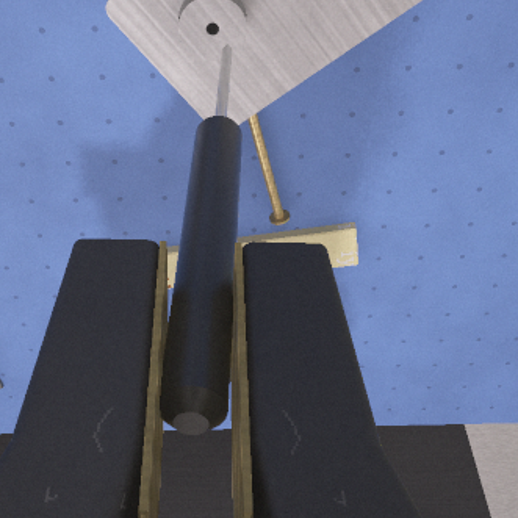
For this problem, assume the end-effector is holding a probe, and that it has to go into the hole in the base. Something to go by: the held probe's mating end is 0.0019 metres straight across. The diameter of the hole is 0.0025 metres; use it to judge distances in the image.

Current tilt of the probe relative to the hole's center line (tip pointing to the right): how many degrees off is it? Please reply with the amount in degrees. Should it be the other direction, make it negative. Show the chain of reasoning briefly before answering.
Tip at (227, 44)
50 mm back along its center line: (212, 203)
If it were straight, that would be at (232, 214)
The difference has a component of 20.1 px to the left
At about 7.43 px/mm, that's 20.1 / 7.43 = 2.7 mm
Its rear end leans asin(2.7 / 50) = 3° that way, so its tip points to the right
Answer: 3

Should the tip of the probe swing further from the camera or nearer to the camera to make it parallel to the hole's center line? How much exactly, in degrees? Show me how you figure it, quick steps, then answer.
Tip at (227, 44)
50 mm back along its center line: (212, 203)
If it were straight, that would be at (232, 214)
The difference has a component of 11.2 px nearer to the camera
At about 5.87 px/mm, that's 11.2 / 5.87 = 1.9 mm
Its rear end leans asin(1.9 / 50) = 2° that way, so its tip points further from the camera
Answer: nearer, 2 degrees

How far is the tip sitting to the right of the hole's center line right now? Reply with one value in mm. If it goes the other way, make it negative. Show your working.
Tip at (227, 44), hole at (212, 29)
Gap along the axis ≈ 6.4 mm
Pushed straight in, it lands at (227, 28)
Its miss has a component of 14.7 px to the right
Scale that way ≈ 5.28 px/mm
Offset = 14.7 / 5.28 = 2.8 mm
Answer: 2.8
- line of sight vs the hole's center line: 25 degrees
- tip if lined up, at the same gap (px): (212, 44)
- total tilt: 4 degrees
